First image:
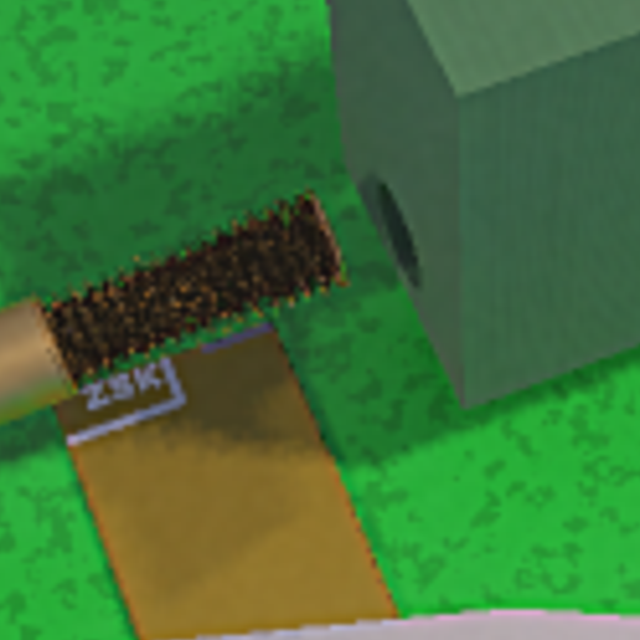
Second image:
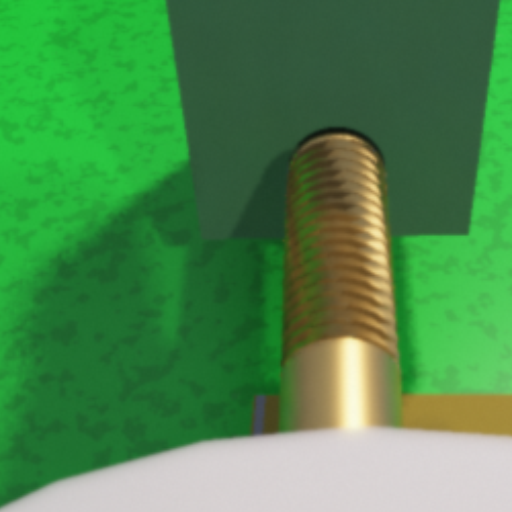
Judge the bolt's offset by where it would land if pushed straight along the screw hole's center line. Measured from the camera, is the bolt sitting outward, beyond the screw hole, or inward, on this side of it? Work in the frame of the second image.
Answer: Inward

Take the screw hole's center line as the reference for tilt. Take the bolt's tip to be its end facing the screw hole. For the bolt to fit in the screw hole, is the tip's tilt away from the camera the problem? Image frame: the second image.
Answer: No

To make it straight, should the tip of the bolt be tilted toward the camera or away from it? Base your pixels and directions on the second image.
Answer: The tip should be tilted 4° away from the camera.
